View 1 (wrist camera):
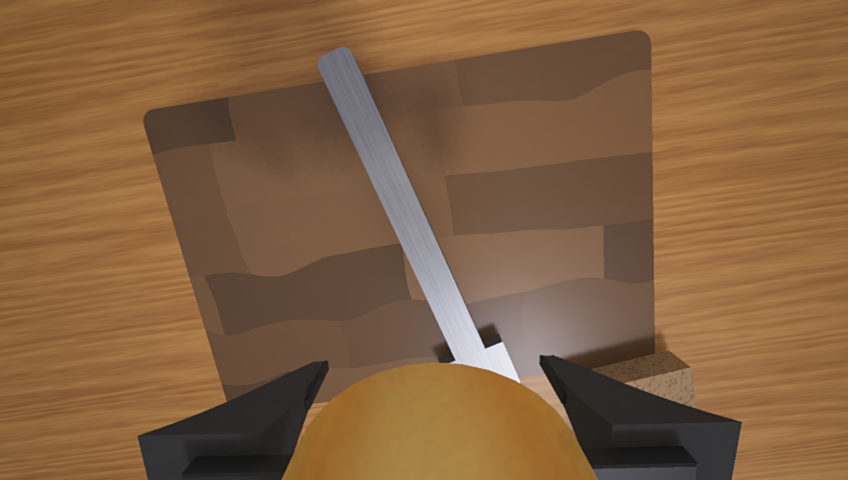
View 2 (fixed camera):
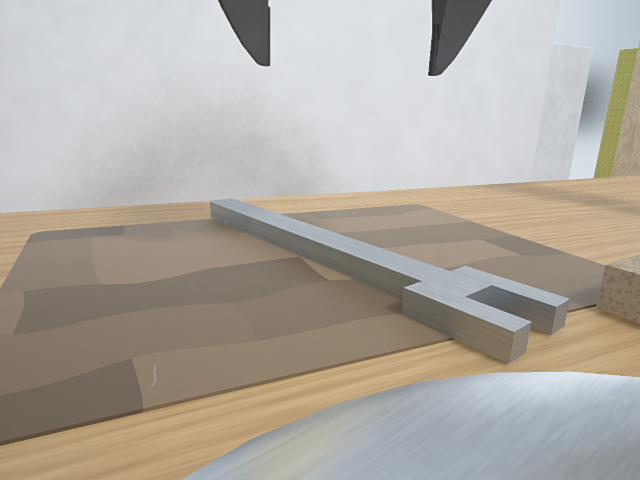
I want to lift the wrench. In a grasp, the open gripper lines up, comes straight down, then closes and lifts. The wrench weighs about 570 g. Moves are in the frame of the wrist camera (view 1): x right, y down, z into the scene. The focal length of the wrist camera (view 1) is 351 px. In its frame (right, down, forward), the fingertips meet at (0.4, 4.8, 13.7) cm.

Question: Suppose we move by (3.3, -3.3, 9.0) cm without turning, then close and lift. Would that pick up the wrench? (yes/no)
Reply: no
